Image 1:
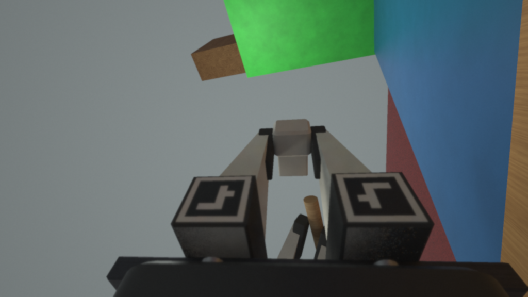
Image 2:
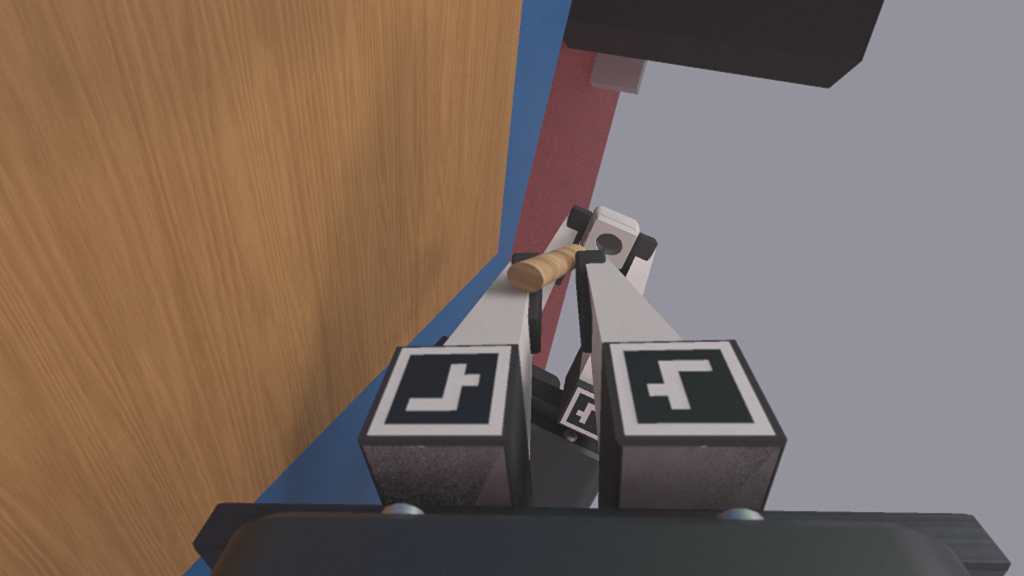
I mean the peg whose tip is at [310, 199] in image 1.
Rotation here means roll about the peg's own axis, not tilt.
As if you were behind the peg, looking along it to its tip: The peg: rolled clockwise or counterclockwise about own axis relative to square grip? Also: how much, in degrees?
20° clockwise

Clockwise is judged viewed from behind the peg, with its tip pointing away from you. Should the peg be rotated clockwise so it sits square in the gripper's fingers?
no
